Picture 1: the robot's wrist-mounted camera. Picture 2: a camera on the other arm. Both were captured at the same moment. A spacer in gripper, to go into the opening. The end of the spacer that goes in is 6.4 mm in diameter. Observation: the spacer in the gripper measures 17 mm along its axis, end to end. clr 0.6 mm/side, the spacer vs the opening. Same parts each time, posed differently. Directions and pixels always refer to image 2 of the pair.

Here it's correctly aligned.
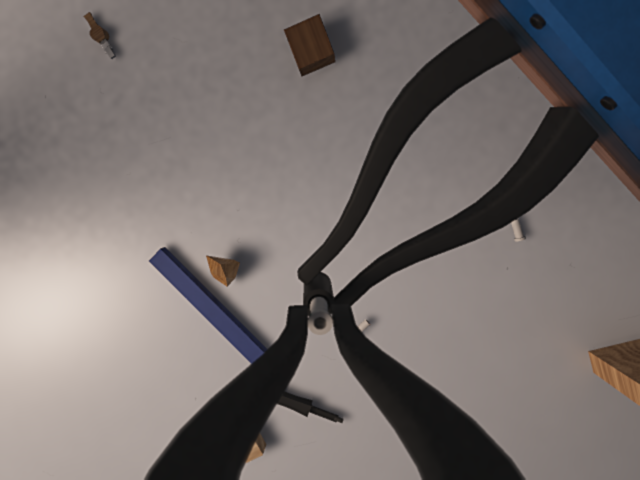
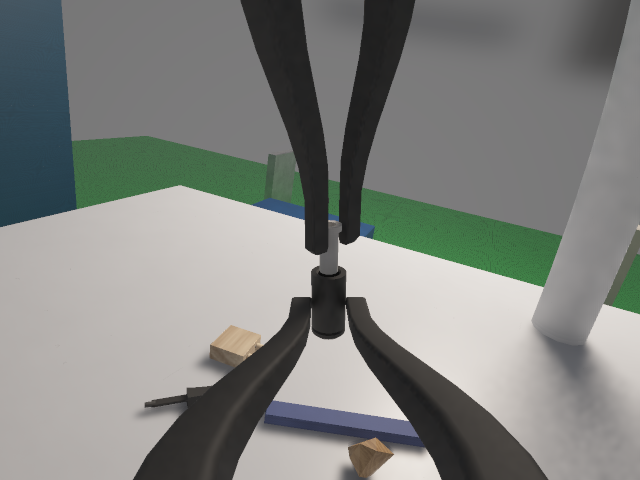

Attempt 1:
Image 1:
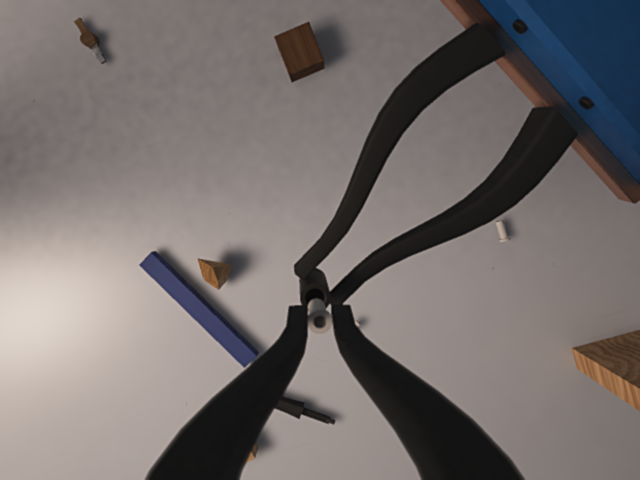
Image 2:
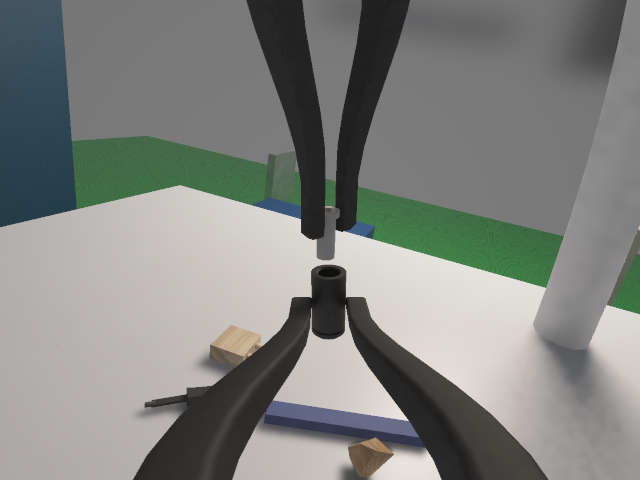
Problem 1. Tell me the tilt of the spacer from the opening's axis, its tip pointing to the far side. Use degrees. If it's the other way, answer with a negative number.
3
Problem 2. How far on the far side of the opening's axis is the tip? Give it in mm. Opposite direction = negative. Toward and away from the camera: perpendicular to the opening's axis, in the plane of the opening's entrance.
1.1
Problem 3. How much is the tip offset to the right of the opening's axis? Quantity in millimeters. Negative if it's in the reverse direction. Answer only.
-1.2

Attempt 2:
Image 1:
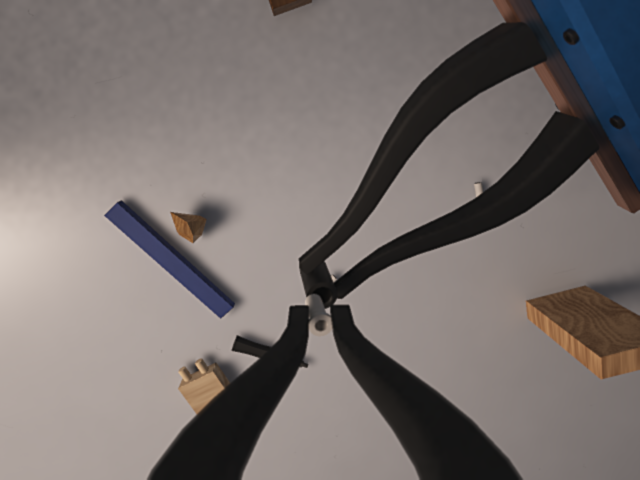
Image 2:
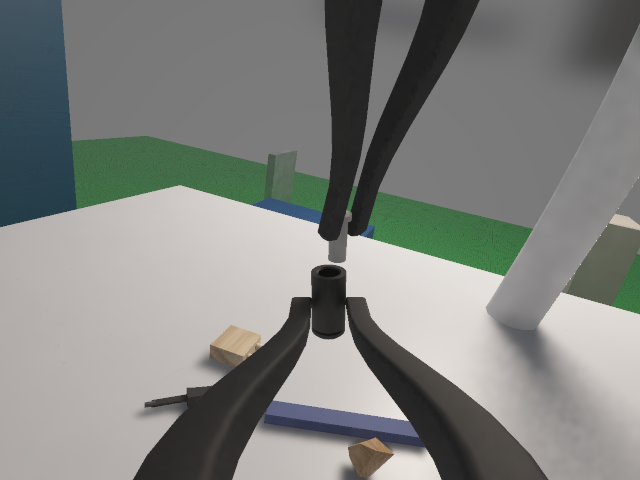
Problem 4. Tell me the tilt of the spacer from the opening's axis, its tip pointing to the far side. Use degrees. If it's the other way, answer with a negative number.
2
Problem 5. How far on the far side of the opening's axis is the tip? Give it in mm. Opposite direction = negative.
3.0
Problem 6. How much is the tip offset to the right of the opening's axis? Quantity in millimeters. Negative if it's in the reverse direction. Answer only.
2.9
